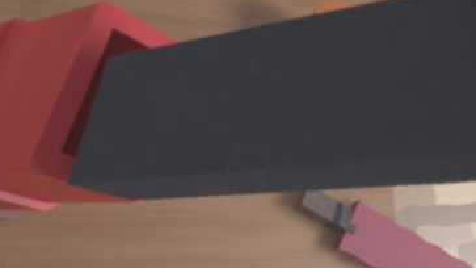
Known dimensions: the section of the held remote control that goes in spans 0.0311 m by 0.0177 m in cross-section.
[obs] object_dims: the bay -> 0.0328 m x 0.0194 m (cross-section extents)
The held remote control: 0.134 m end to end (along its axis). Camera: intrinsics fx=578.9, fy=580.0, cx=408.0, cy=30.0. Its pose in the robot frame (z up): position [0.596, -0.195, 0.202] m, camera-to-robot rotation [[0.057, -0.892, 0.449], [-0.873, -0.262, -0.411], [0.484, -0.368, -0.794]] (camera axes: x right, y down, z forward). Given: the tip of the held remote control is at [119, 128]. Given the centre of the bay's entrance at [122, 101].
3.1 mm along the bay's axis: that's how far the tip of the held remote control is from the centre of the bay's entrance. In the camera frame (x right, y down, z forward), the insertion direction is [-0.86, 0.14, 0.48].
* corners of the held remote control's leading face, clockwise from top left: [107, 57], [163, 83], [131, 201], [66, 184]
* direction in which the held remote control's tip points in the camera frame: [-0.90, 0.16, 0.41]
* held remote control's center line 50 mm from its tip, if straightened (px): [272, 113]
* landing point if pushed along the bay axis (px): [111, 129]

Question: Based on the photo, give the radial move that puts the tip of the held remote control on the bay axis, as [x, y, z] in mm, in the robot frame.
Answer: [7.5, -0.5, 0.0]

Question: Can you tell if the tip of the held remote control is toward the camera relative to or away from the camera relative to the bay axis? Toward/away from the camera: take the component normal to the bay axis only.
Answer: toward

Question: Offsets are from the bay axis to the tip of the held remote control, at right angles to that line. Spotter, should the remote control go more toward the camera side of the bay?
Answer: No

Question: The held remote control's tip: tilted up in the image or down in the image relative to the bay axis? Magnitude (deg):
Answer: down, 1 deg

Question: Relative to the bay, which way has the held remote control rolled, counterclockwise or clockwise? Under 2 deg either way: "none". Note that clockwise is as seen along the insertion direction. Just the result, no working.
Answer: counterclockwise

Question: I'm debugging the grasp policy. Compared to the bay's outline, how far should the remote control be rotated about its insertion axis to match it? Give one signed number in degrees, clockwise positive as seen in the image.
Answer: 3°

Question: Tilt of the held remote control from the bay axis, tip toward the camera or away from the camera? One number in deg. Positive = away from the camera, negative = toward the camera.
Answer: -4

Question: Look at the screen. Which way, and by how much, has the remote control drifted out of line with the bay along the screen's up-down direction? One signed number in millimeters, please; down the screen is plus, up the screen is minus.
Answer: +6.7 mm

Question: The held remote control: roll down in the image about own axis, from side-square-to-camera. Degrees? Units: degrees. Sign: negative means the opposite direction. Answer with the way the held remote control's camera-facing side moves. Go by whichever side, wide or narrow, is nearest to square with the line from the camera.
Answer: -24
